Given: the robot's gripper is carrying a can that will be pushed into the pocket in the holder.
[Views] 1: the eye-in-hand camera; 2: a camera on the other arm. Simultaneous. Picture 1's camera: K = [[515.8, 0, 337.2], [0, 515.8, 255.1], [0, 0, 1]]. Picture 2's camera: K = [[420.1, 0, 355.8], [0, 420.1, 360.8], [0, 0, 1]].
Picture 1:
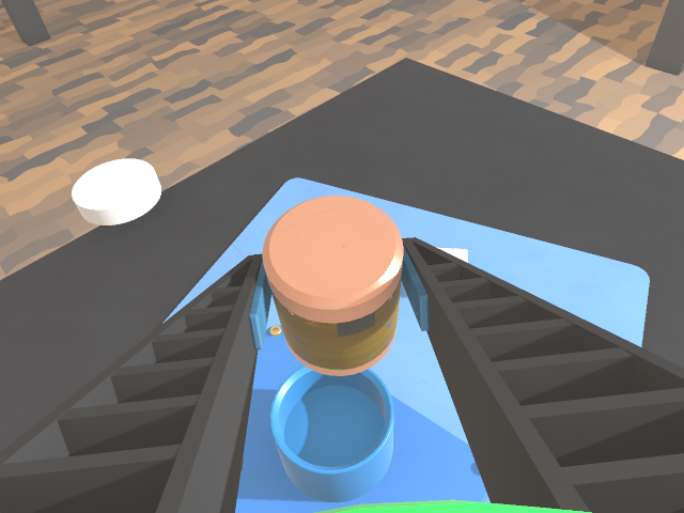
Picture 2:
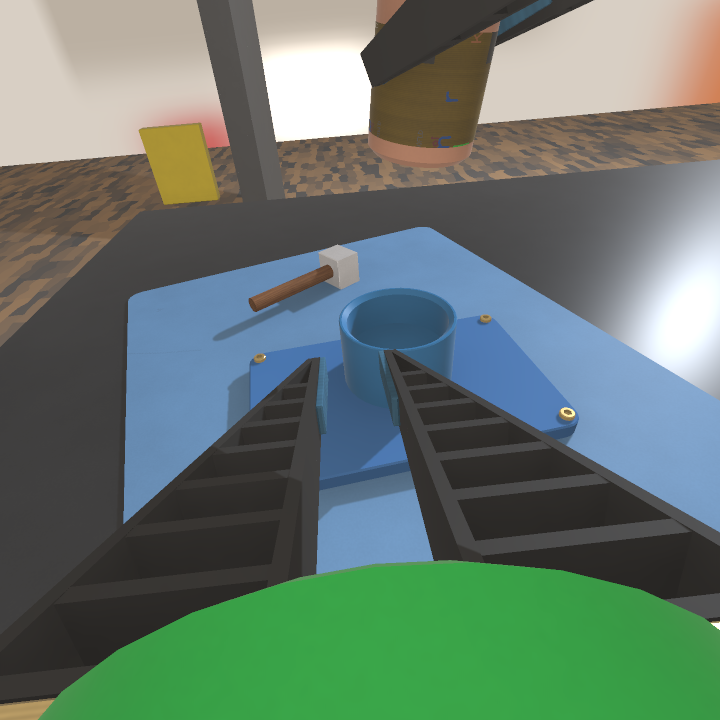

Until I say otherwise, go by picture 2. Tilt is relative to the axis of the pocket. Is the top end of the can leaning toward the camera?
Yes

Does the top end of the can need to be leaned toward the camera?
No

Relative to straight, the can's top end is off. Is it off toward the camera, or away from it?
toward

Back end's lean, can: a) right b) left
a

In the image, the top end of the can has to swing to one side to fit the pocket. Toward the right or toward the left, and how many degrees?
Toward the left, 7°

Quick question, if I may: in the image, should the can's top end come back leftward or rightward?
It should come back 7° leftward.

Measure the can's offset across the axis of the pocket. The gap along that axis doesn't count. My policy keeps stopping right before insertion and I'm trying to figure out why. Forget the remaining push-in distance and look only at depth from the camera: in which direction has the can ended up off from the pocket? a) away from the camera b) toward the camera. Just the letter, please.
a

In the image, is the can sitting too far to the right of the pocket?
Yes
